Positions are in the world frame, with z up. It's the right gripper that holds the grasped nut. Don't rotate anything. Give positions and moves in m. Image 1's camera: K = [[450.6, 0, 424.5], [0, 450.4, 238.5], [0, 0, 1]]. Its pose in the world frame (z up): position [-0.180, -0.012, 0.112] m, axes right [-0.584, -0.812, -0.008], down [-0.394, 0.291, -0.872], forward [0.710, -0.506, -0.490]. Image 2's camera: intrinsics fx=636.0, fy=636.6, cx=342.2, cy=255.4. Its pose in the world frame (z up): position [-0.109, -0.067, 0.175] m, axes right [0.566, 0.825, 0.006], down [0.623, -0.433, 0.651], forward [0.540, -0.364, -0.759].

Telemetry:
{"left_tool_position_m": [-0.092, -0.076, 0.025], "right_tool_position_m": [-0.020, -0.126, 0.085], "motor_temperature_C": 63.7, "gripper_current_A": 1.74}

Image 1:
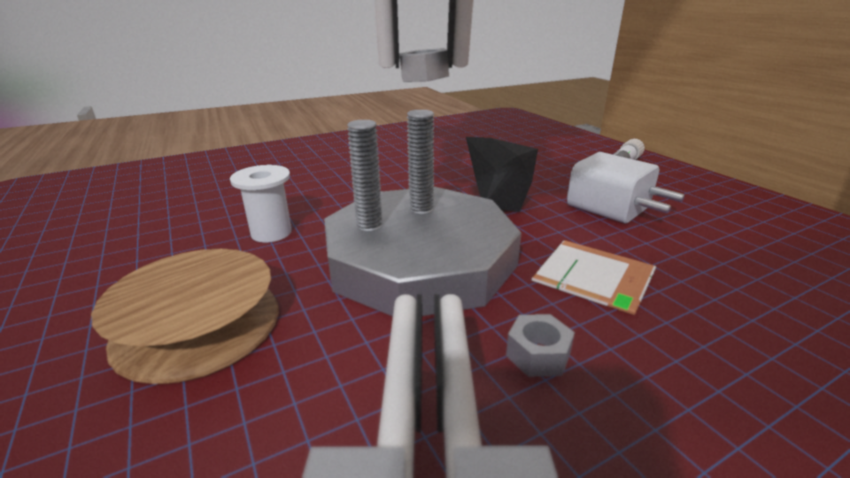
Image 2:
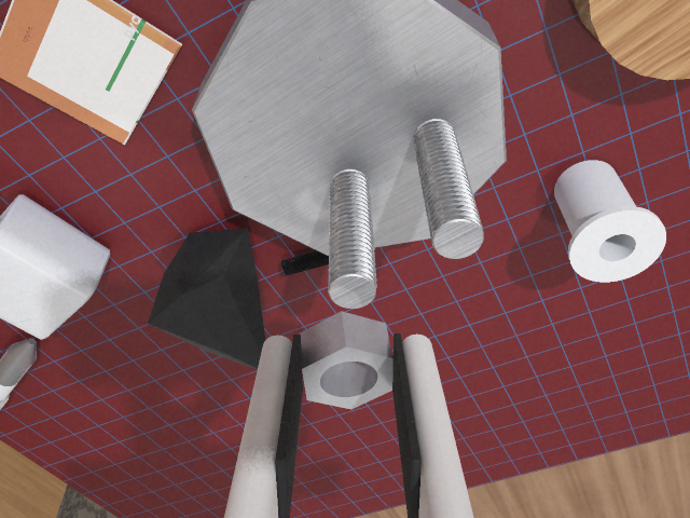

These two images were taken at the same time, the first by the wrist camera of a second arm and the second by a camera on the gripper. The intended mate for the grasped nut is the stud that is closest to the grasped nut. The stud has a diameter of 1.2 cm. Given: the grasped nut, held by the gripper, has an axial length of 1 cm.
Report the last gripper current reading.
1.74 A

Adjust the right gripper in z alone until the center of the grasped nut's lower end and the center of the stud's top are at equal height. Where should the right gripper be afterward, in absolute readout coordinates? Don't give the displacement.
[-0.020, -0.126, 0.071]
